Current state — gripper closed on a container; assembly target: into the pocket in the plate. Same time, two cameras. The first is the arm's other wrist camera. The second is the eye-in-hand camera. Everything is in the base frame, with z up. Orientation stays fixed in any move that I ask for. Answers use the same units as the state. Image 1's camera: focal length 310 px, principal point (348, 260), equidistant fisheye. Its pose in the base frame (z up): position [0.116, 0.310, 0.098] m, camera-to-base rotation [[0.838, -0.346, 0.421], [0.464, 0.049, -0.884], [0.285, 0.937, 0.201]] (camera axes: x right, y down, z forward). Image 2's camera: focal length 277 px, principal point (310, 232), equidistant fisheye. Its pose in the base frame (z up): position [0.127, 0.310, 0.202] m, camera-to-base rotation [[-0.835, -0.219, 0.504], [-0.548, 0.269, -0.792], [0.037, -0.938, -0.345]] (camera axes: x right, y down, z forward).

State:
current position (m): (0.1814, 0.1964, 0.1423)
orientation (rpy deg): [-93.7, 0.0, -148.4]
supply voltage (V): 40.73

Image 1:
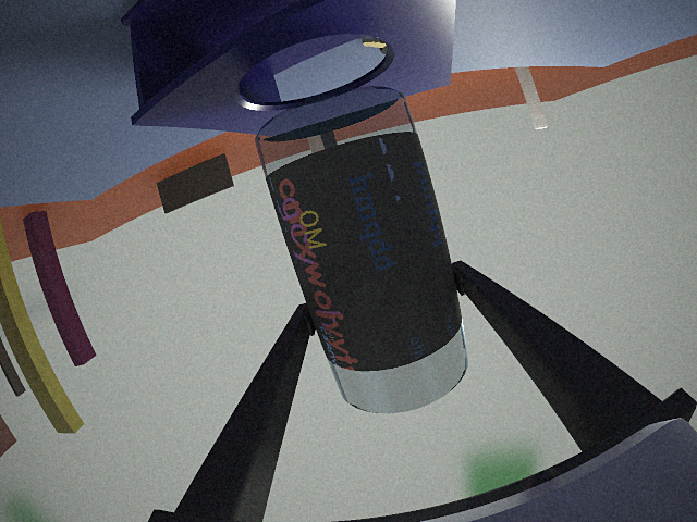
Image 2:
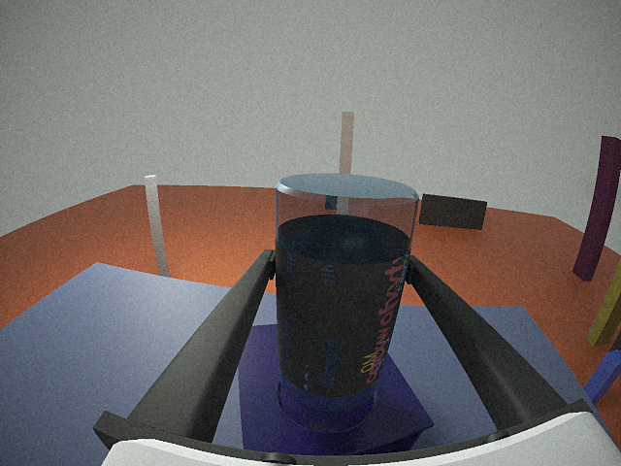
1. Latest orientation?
[-93.7, 0.0, -148.4]
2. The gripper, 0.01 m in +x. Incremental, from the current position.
(0.0100, 0.0000, 0.0000)
